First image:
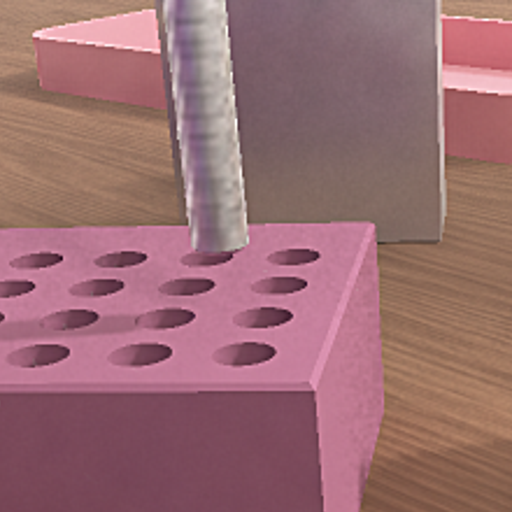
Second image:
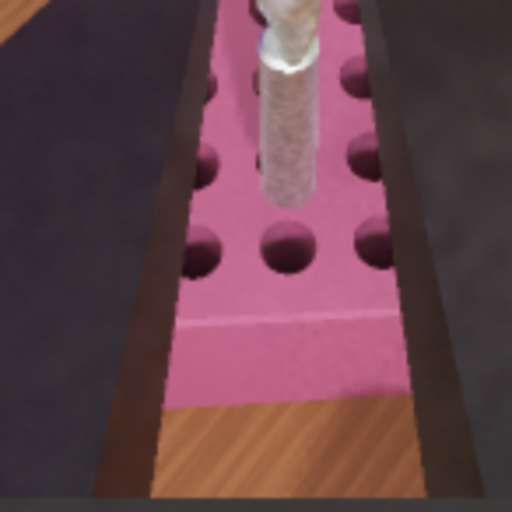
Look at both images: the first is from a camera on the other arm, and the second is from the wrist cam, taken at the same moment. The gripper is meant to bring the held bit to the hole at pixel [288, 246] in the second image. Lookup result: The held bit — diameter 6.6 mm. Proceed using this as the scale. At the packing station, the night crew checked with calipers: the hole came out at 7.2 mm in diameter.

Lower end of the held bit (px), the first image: (220, 249)
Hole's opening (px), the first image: (262, 317)
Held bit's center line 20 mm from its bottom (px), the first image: (200, 67)
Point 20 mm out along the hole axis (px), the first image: (246, 143)
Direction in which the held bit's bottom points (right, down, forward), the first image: [0.05, 0.87, 0.49]
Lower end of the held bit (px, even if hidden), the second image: (288, 186)
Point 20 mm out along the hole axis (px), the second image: (288, 173)
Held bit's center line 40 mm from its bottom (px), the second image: (288, 6)
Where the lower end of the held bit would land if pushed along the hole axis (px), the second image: (288, 215)
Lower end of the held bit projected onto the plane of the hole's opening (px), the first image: (227, 317)
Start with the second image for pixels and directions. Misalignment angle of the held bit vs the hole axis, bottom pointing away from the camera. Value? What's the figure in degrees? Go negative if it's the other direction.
0
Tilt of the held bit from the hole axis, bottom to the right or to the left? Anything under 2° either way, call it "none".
none
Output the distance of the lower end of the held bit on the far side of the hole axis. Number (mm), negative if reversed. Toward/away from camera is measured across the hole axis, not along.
4.2
